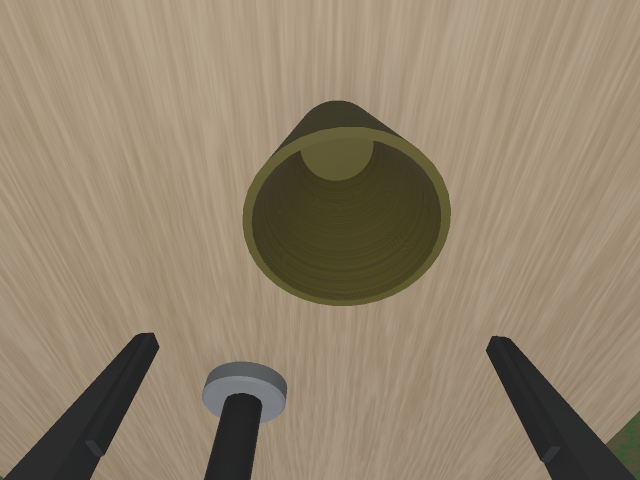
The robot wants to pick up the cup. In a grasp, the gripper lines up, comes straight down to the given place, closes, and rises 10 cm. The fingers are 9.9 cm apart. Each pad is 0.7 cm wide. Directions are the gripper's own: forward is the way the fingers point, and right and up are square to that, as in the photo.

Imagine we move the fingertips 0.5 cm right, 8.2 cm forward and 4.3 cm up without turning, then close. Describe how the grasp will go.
It slips out as the fingers close.
